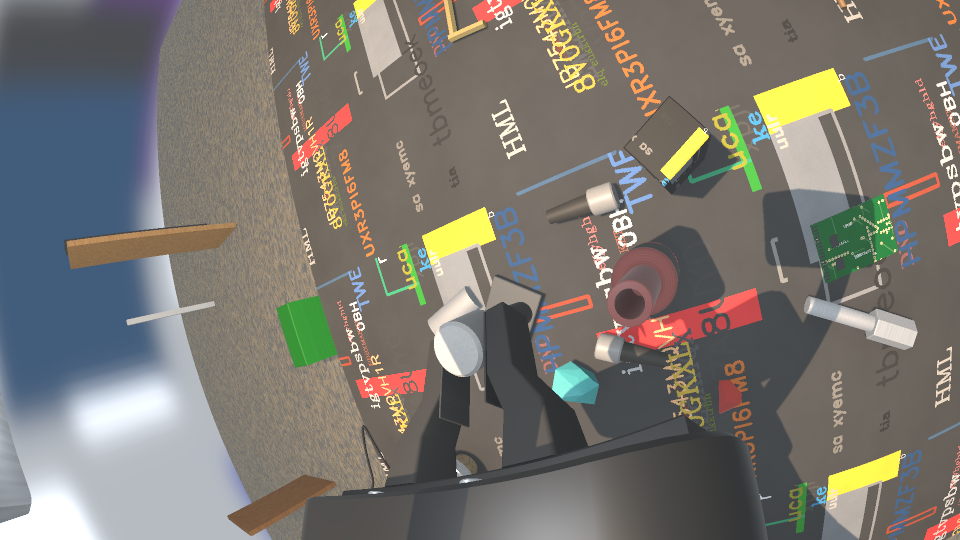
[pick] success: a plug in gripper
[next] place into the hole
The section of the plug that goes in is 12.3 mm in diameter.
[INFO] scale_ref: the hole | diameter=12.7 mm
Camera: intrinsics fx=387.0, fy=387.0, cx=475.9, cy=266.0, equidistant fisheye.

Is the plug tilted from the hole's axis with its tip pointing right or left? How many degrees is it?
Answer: 0°
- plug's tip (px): (521, 313)
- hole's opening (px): (629, 304)
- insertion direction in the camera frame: [0.52, -0.13, 0.85]
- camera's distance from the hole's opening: 15.8 cm
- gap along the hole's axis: 19 mm
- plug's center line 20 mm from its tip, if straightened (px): (497, 327)
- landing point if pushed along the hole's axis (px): (539, 302)
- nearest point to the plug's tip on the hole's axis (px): (621, 316)
